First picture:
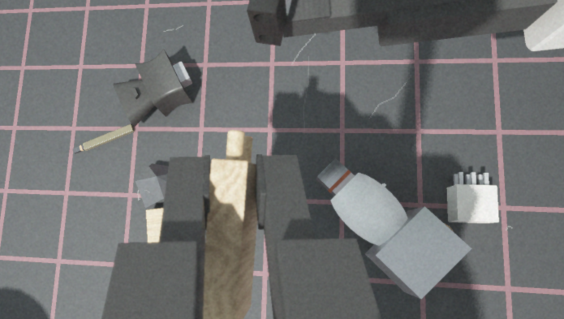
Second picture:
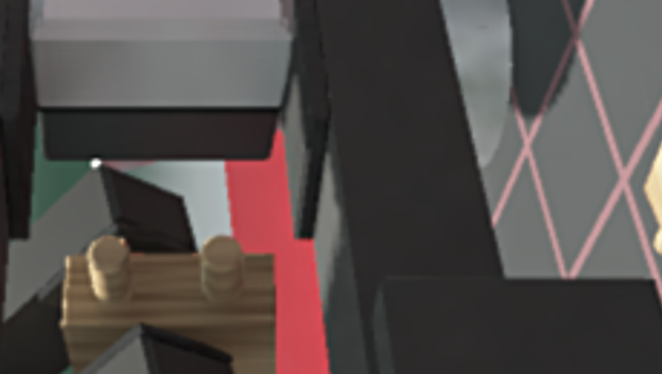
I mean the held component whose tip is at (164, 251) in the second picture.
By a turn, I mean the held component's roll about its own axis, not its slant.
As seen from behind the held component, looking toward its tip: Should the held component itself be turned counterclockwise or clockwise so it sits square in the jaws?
clockwise
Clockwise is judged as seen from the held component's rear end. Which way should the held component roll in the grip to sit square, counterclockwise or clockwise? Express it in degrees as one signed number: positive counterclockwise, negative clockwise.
-14
